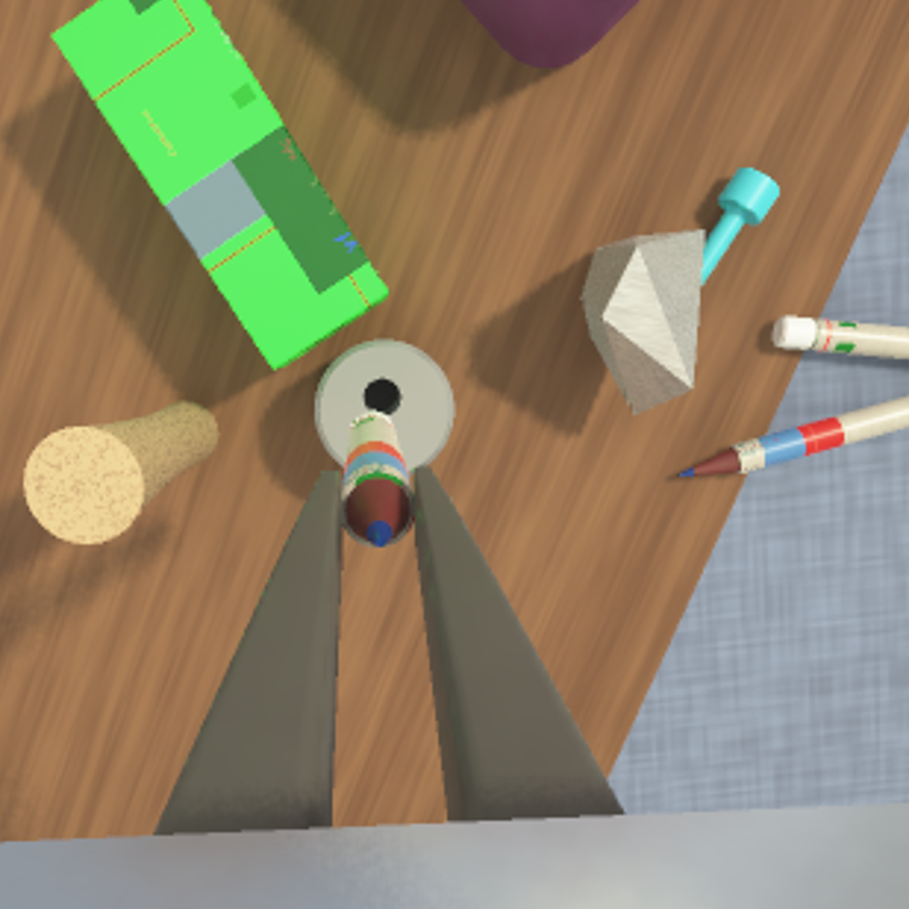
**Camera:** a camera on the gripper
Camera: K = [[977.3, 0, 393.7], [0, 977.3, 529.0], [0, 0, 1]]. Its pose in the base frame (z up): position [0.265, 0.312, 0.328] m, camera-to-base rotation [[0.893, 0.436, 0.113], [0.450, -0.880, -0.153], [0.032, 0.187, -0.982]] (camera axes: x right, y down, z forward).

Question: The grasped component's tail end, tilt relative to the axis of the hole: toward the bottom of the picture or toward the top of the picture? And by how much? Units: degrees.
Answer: 1° down

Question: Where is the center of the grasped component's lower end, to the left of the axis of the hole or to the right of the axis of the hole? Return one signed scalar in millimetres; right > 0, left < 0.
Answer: -3.7
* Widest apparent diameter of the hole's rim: 38 px
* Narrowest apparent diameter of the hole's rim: 37 px
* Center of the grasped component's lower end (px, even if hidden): [372, 433]
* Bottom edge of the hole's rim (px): [382, 416]
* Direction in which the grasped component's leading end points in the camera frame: [-0.03, -0.21, 0.98]
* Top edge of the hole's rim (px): [382, 378]

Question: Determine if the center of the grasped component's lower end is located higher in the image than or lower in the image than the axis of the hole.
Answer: Lower

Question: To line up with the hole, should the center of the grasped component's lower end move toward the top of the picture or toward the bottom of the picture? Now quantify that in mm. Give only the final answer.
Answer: 4.0 mm up

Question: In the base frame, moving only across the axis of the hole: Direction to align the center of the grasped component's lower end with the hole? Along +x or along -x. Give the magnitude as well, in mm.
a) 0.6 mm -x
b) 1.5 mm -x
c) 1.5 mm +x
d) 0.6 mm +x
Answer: c

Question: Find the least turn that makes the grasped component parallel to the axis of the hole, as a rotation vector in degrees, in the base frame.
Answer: [-1, 0, 0]
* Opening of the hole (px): [382, 397]

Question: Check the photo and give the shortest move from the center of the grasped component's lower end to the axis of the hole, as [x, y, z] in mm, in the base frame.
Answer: [1.5, 5.2, 0.0]

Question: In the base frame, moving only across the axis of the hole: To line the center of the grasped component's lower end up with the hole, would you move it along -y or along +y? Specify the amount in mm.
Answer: 5.2 mm +y

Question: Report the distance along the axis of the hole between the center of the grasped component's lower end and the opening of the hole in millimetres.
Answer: Can't tell exactly from nearly end-on: about 70 to 100 mm. A side view would settle it.
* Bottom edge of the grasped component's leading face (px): [372, 451]

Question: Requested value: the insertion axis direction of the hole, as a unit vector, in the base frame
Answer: [0.00, 0.00, -1.00]
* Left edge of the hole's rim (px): [363, 397]
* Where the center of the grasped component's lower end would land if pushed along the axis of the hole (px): [369, 410]
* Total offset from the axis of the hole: 5.4 mm
